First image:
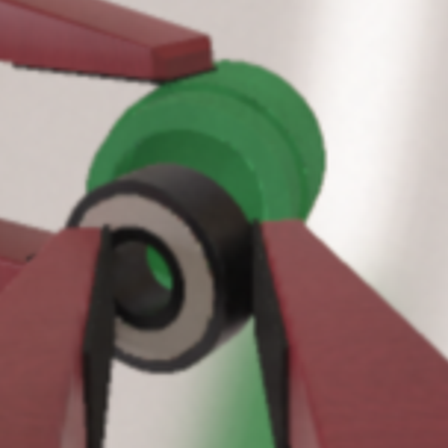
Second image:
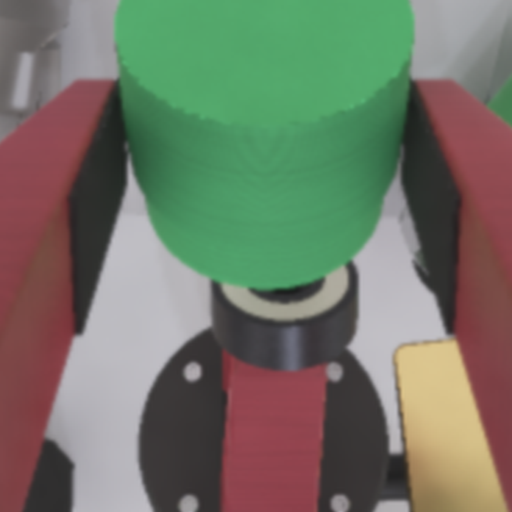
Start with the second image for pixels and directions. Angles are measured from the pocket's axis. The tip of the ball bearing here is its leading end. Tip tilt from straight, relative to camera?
17° away from the camera.

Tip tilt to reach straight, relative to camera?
17° toward the camera.

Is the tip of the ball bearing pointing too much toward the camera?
No

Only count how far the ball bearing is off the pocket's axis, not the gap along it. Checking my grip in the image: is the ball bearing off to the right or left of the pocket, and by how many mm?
Right, 3 mm

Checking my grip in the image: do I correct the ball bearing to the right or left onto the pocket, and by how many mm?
Left, 3 mm

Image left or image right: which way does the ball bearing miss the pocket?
Image right

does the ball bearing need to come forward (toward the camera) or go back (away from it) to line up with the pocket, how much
forward, 8 mm

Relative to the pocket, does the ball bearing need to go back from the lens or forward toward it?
Forward toward the lens, 8 mm.

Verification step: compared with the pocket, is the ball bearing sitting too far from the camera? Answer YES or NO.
YES
